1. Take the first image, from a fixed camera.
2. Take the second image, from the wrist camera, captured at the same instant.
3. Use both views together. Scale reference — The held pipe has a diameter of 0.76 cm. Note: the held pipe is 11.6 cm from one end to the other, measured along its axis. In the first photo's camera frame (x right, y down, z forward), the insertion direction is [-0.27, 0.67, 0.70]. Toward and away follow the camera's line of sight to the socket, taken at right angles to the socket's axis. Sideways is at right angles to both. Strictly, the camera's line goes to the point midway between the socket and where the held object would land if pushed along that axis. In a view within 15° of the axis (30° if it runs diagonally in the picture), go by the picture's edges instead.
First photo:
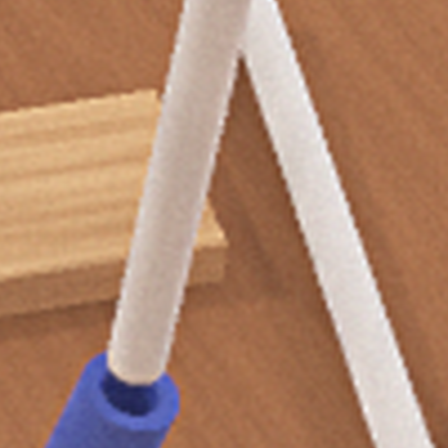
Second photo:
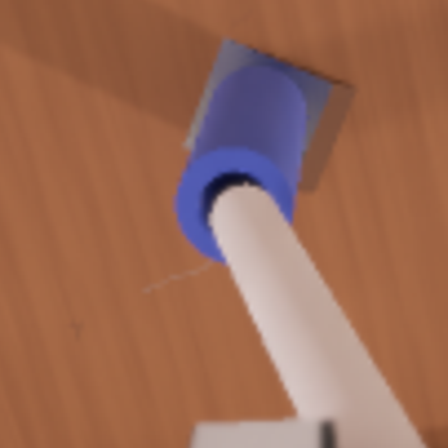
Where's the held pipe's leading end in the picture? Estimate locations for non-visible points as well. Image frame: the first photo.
(136, 360)

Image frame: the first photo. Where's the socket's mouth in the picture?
(131, 390)

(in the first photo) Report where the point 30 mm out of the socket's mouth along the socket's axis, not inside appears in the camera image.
(208, 238)

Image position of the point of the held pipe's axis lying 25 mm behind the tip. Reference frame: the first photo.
(165, 236)

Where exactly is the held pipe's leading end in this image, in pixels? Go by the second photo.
(244, 219)

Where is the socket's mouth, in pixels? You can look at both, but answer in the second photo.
(234, 206)

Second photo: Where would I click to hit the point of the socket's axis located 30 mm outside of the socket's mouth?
(214, 285)

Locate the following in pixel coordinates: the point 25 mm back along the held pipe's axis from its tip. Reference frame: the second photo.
(278, 282)

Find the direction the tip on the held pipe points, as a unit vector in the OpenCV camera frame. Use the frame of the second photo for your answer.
[-0.19, -0.44, 0.88]

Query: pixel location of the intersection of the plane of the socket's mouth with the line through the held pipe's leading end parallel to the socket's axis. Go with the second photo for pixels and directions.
(248, 204)

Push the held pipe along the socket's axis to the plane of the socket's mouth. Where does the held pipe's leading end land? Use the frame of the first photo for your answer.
(120, 392)

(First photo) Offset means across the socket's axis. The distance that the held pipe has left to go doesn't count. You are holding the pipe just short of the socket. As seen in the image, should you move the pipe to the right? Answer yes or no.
Yes

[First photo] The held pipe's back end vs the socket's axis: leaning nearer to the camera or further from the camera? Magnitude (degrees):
7° nearer

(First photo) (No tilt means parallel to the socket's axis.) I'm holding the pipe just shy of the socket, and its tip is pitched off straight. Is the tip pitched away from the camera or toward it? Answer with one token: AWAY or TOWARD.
AWAY

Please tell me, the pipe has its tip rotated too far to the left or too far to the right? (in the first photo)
Too far to the right.

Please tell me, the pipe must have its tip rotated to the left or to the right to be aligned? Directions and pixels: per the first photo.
To the left.
